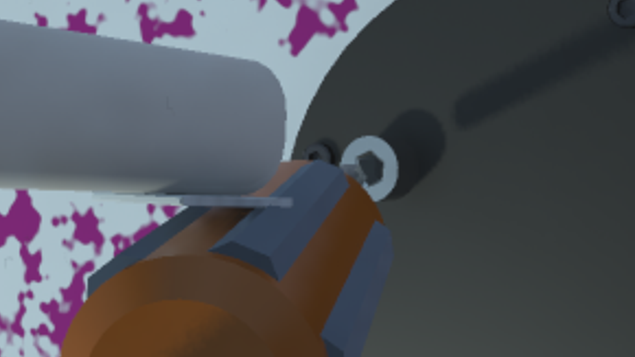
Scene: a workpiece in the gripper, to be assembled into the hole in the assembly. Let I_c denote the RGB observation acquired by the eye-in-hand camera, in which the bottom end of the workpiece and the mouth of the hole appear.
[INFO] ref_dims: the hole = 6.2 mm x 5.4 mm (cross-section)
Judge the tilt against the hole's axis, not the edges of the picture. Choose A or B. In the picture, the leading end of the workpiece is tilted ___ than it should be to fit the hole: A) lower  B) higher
B
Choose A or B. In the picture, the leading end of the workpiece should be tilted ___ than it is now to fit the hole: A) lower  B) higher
A
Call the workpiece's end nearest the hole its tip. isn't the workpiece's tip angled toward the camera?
no
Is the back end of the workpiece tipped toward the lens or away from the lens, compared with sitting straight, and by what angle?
Toward the lens, 26°
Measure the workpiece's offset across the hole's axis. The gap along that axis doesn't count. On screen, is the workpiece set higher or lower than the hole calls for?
lower
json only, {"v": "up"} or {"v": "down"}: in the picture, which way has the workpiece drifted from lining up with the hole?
{"v": "down"}
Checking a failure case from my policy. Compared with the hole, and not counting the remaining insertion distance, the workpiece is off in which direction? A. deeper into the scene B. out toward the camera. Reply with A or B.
B
